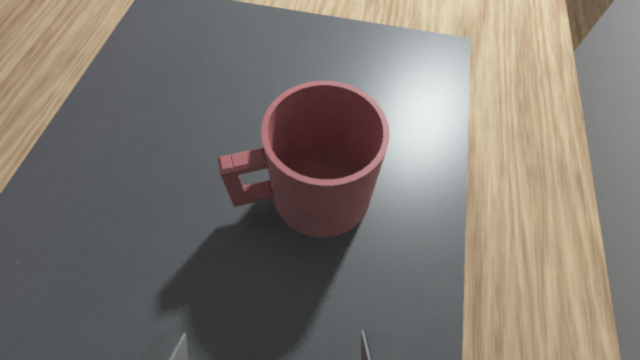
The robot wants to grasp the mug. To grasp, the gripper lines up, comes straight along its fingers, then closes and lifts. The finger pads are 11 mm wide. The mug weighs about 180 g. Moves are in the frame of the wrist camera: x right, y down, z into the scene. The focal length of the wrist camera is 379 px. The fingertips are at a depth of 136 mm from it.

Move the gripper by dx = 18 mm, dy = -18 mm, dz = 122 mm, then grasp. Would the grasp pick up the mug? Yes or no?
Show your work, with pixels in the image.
Open fingertips: (277, 240) and (368, 239)
Their height above the table: 11 mm
Way in: clear.
Between the pads: nothing. They close 3 mm to the side of it.
Answer: No

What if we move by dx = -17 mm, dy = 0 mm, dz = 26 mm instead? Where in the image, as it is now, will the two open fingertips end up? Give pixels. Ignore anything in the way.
(168, 319) and (313, 316)

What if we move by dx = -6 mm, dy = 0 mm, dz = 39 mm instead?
(203, 309) and (338, 307)

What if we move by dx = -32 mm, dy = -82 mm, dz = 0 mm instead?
(98, 116) and (273, 116)

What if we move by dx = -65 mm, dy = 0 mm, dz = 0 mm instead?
(3, 346) and (179, 343)

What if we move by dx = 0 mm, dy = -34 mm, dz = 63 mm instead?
(229, 227) and (348, 226)
